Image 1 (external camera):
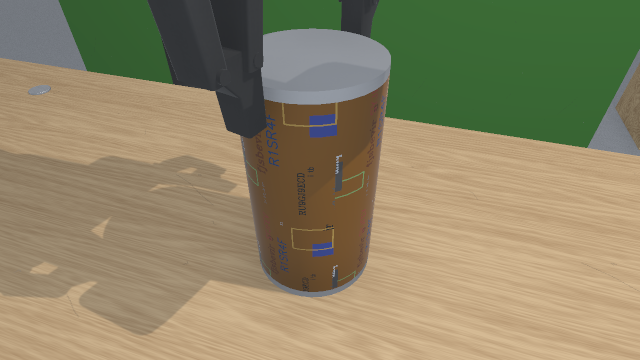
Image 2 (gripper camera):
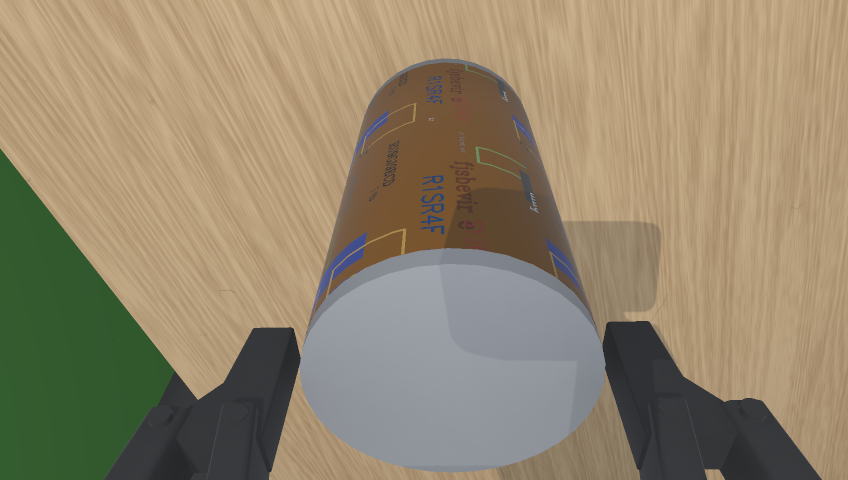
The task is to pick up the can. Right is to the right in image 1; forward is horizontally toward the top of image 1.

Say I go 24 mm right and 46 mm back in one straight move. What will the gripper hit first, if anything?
The can
